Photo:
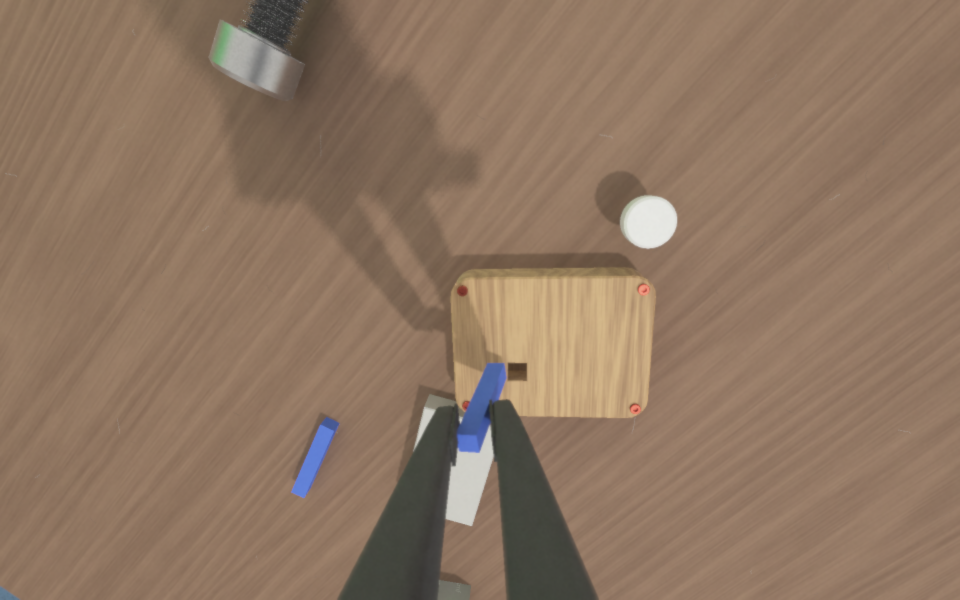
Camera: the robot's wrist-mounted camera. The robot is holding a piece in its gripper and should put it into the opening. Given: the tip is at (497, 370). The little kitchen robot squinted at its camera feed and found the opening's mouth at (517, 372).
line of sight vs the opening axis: 24.9 deg
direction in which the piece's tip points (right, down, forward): [0.25, -0.41, 0.88]
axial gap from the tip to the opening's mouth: 2.8 mm
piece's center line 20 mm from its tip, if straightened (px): (494, 391)
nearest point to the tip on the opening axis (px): (516, 374)
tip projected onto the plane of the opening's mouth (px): (497, 367)
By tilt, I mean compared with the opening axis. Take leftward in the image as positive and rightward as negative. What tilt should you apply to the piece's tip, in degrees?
9.2°
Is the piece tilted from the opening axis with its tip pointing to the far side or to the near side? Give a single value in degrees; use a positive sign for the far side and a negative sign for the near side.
-9.4
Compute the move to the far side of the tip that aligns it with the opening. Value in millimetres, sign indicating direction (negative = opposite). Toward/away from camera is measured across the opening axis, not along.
1.3
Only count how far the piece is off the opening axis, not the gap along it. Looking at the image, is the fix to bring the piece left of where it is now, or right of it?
The fix is to bring it right.
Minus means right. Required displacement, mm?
-8.8 mm
